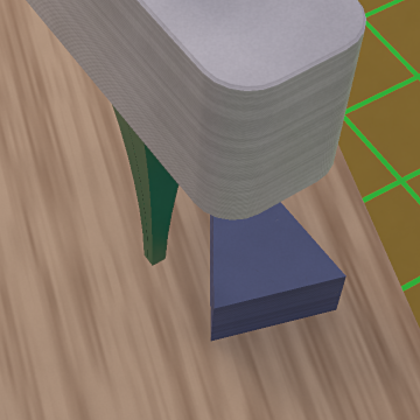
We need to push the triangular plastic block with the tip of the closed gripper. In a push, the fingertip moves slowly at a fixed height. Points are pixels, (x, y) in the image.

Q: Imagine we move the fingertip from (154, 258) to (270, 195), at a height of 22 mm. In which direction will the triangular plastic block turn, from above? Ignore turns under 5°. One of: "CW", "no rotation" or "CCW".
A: CW

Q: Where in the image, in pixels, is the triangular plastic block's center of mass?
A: (253, 250)

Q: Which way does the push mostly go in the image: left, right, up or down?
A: right
